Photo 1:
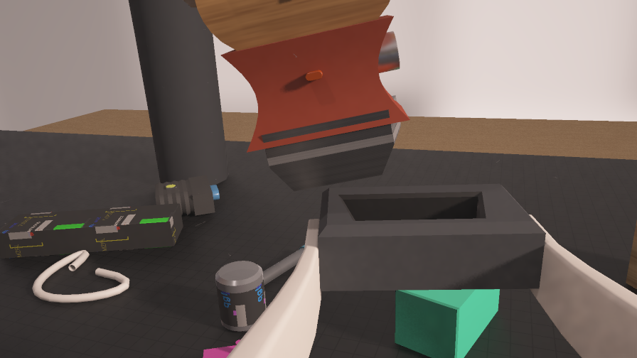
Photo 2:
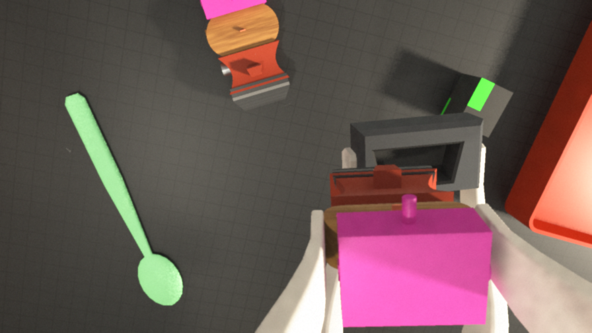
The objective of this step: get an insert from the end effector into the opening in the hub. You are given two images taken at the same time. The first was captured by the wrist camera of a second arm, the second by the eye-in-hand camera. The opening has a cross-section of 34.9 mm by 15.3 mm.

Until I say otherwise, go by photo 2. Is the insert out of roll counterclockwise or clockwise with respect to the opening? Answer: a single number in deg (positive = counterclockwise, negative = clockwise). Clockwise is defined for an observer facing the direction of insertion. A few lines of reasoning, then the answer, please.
Across its leading end, its midline runs from [345, 181] to [412, 178]
Matched to the opening, that would run from [345, 181] to [412, 178]
So it's rolled about 0°
Answer: 0

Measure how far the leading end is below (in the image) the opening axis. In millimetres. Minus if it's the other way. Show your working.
Leading end at [378, 180], opening at [418, 166]
Gap along the axis ≈ 8.5 mm
Pushed straight in, it lands at [372, 173]
Its miss has a component of 5.2 px toward the bottom of the picture
Scale that way ≈ 2.43 px/mm
Offset = 5.2 / 2.43 = 2.1 mm
Answer: 2.1

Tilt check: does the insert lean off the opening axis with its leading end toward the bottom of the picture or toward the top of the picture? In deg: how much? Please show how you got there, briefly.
Leading end at [378, 180]
50 mm back along its center line: [400, 243]
If it were straight, that would be at [431, 240]
The difference has a component of 2.7 px toward the bottom of the picture
At about 3.35 px/mm, that's 2.7 / 3.35 = 0.8 mm
Its back end leans asin(0.8 / 50) = 1° that way, so its leading end points toward the top of the picture
Answer: 1 degree up

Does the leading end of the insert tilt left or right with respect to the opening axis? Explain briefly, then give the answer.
Leading end at [378, 180]
50 mm back along its center line: [400, 243]
If it were straight, that would be at [431, 240]
The difference has a component of 30.0 px left
At about 3.57 px/mm, that's 30.0 / 3.57 = 8.4 mm
Its back end leans asin(8.4 / 50) = 10° that way, so its leading end points right
Answer: Right

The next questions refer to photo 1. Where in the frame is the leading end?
[337, 175]

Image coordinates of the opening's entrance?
[413, 205]

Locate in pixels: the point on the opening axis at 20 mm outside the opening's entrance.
[415, 125]

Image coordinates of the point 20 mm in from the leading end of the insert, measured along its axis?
[320, 94]

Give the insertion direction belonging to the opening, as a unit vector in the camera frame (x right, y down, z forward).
[0.04, 0.94, 0.33]

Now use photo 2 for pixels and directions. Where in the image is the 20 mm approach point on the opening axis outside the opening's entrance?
[439, 183]

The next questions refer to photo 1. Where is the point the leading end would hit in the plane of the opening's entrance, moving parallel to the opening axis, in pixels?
[338, 208]
